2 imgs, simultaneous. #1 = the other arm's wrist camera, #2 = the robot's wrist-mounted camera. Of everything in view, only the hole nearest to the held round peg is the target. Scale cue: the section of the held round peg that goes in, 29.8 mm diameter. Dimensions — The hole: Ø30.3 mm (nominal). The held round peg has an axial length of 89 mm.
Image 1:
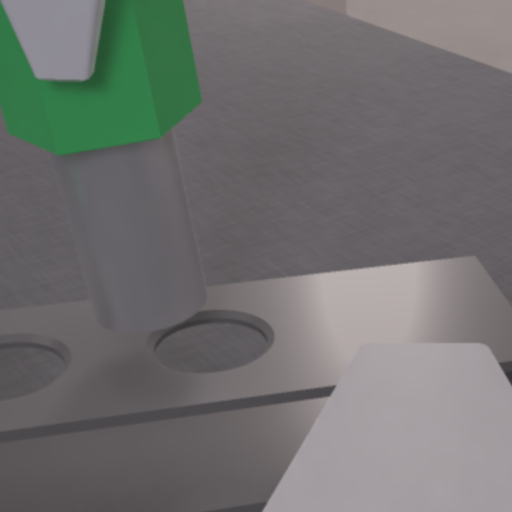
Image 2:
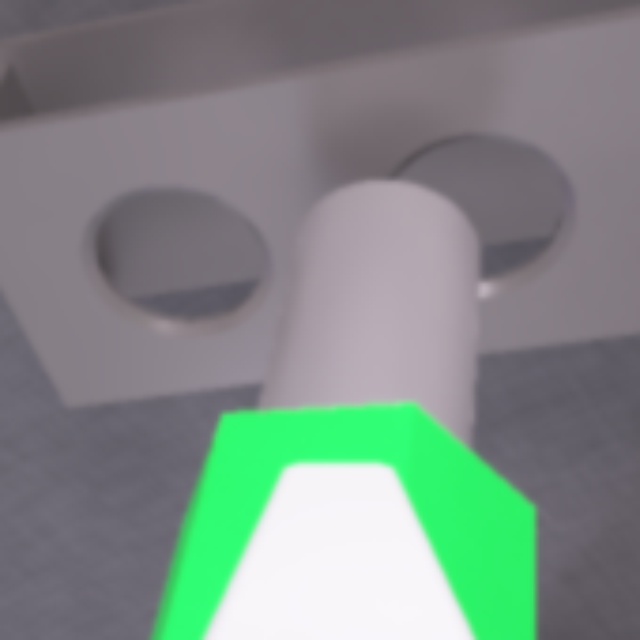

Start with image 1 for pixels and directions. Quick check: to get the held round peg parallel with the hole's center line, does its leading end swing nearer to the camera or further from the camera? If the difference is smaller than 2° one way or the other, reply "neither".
neither
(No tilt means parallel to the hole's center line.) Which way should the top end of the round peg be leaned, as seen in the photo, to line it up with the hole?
Right
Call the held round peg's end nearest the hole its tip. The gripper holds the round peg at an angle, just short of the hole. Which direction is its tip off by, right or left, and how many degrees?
Right, 5 degrees
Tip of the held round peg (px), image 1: (151, 303)
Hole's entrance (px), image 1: (210, 339)
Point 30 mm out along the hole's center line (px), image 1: (200, 238)
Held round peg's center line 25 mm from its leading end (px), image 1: (130, 217)
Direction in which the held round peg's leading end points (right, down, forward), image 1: [0.08, 0.84, 0.54]
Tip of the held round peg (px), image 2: (388, 255)
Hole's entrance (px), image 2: (474, 220)
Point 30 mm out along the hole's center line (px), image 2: (485, 339)
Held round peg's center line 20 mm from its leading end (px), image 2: (376, 341)
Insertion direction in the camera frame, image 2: [0.04, -0.68, 0.74]
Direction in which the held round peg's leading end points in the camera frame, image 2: [0.12, -0.69, 0.71]
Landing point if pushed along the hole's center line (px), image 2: (388, 215)
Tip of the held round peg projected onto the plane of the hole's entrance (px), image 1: (156, 339)
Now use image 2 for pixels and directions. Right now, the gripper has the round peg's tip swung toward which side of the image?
Right
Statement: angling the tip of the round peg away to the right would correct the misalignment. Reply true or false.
false
